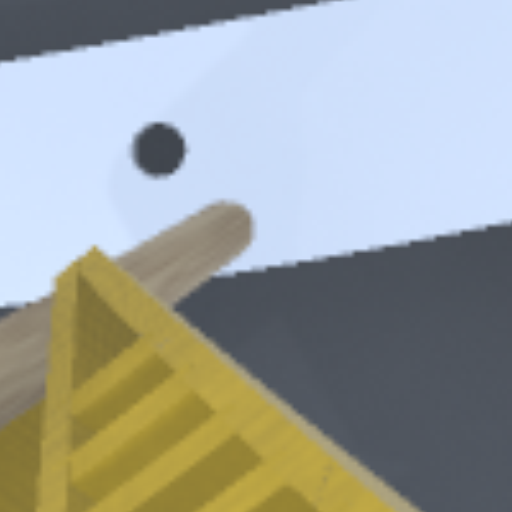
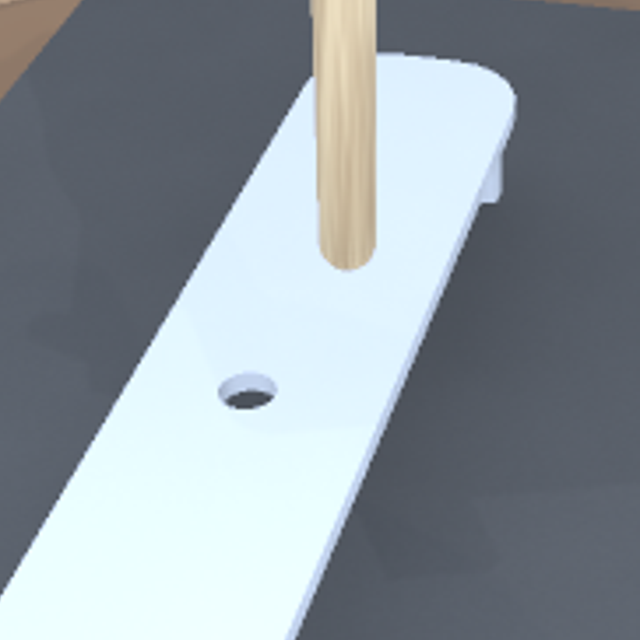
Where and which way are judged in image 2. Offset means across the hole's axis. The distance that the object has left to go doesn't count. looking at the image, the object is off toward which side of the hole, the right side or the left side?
the right side
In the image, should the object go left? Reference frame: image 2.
Yes
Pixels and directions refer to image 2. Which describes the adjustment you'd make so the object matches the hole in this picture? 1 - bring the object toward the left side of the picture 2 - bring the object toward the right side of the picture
1
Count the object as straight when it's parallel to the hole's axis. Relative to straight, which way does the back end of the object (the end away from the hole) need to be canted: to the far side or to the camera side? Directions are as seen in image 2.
Far side
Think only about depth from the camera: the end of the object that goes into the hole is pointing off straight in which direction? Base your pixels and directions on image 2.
Away from the camera
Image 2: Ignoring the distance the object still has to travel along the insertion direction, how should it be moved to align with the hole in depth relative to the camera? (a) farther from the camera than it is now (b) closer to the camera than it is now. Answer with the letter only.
b
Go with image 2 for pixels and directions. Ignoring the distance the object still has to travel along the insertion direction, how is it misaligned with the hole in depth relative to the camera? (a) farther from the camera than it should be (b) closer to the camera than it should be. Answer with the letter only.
a
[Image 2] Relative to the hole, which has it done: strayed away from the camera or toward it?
away
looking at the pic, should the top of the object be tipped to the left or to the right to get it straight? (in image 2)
left
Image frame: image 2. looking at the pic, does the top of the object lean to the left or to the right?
right
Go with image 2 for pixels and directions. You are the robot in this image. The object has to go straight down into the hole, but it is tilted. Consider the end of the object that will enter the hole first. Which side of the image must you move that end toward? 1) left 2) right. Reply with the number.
2
